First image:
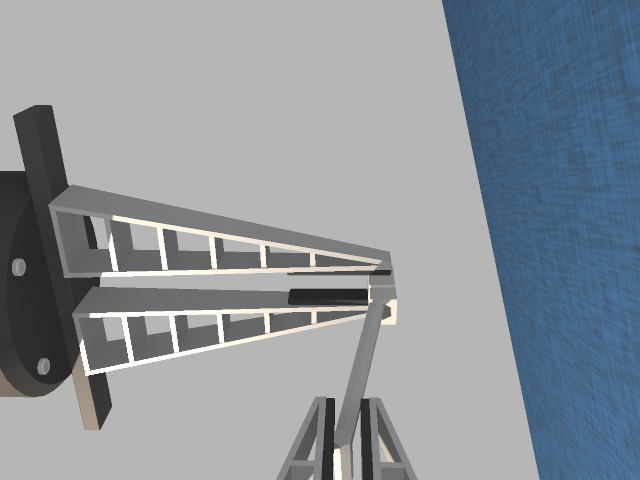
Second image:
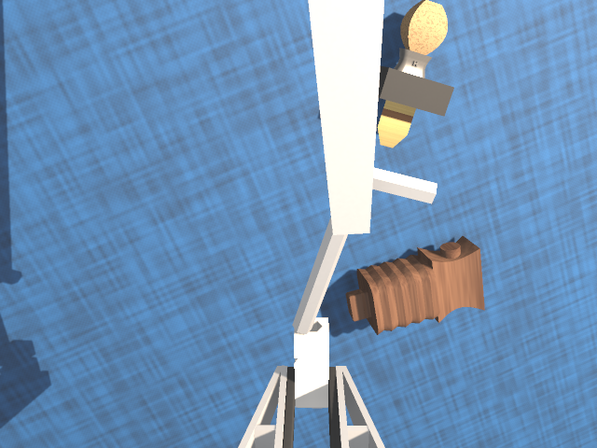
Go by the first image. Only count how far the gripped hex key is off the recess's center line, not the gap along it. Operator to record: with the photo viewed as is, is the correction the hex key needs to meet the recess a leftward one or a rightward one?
Rightward
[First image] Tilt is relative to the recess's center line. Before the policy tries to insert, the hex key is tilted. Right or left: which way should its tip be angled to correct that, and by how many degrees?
Left, 14 degrees
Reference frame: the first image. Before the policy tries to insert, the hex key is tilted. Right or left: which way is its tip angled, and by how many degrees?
Right, 14 degrees
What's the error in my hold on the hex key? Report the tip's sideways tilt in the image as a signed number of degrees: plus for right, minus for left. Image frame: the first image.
14°
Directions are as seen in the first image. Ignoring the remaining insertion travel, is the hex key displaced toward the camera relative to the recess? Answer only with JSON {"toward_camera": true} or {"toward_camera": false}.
{"toward_camera": true}
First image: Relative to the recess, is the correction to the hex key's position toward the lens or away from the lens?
Away from the lens
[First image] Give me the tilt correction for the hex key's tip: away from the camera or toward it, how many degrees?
Away from the camera, 14°
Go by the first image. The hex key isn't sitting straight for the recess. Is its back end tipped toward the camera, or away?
Away
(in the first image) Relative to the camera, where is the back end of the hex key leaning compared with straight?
Away from the camera
